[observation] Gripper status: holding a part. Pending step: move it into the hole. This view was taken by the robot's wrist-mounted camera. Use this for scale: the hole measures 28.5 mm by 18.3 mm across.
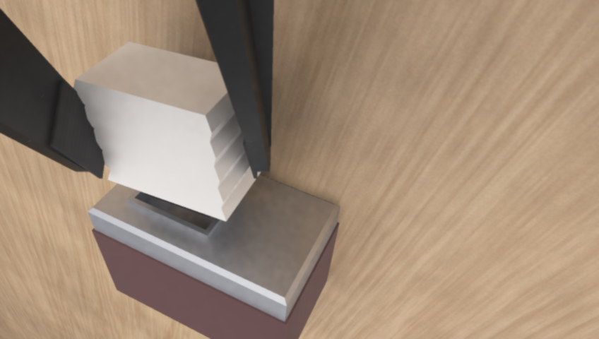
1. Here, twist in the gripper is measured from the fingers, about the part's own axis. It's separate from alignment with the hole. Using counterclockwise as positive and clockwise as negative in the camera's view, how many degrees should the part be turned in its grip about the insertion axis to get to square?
+23°
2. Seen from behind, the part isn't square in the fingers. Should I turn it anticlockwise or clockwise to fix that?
anticlockwise
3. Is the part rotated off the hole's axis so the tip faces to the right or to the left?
right
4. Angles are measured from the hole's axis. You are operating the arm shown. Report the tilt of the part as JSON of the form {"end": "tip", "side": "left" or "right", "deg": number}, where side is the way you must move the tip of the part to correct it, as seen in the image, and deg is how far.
{"end": "tip", "side": "left", "deg": 3}
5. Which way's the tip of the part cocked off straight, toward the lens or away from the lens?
Toward
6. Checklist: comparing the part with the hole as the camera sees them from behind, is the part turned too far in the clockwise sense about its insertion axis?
No
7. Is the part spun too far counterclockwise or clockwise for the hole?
Counterclockwise
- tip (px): (190, 190)
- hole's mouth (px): (185, 195)
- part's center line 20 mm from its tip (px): (179, 145)
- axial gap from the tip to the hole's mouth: 3.3 mm
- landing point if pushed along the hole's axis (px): (191, 197)
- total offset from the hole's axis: 2.2 mm
